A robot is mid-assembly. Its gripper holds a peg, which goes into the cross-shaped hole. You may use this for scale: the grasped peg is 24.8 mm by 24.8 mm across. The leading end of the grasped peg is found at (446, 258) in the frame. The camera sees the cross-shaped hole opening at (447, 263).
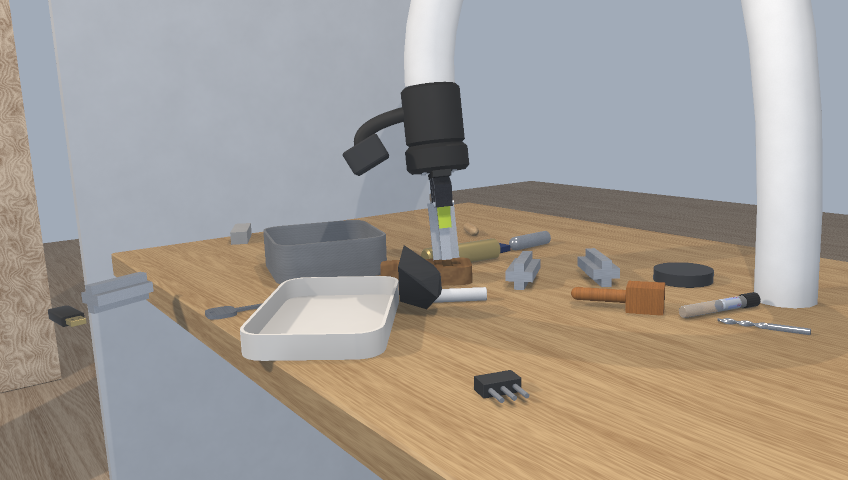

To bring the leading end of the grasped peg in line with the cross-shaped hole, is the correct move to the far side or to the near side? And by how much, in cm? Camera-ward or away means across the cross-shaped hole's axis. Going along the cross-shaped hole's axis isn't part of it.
Hard to tell from this view: probably between 0.10 cm to the far side and 1.90 cm to the far side. A closer look or another angle would help.

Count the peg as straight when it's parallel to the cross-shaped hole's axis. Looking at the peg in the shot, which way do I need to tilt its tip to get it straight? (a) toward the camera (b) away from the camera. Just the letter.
b

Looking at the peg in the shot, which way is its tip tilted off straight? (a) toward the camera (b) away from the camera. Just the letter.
a

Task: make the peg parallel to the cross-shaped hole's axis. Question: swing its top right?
yes

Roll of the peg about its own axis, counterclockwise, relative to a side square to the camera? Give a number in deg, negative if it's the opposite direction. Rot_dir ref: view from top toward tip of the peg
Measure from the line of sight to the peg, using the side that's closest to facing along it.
3

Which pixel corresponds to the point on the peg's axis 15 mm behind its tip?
(444, 243)

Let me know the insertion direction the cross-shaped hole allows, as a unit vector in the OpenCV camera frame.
[0.03, 0.98, 0.20]

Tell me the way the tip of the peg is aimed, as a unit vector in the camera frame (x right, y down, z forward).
[0.10, 0.99, 0.06]

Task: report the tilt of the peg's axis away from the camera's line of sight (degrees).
85

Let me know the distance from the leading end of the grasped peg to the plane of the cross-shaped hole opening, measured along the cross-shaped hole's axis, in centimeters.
0.56

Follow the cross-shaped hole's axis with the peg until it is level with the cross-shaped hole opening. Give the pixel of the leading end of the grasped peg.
(446, 264)

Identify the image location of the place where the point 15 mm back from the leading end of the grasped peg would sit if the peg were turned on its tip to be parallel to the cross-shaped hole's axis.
(445, 243)

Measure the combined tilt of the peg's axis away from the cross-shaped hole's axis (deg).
9
